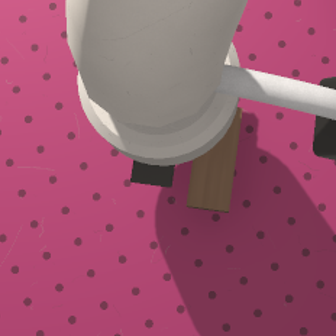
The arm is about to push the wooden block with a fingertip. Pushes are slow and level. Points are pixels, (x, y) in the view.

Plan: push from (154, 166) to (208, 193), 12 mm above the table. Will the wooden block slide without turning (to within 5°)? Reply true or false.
false

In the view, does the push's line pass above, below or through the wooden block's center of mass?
Below it

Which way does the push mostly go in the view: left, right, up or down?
right
